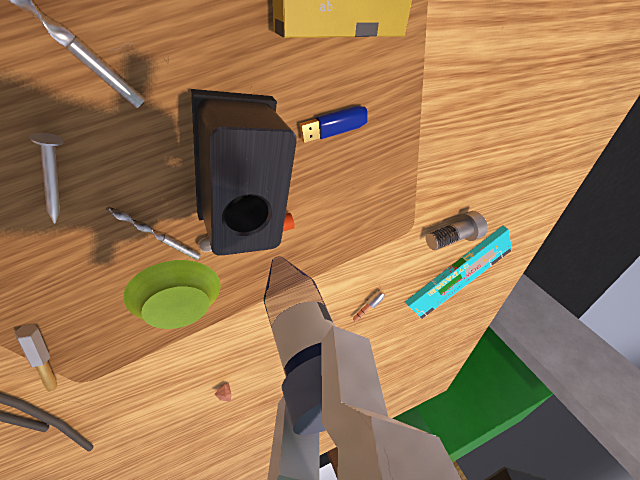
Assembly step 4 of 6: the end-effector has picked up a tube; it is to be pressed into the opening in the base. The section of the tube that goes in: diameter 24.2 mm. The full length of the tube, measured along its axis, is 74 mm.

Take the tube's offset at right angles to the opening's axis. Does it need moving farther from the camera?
No.
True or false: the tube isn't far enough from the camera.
False
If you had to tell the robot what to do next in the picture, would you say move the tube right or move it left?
I'd say move it left.
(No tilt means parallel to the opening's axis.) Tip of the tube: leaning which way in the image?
Right
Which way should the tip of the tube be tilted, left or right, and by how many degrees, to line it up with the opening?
Left, 3 degrees
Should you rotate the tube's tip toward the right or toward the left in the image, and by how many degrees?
Toward the left, 3°
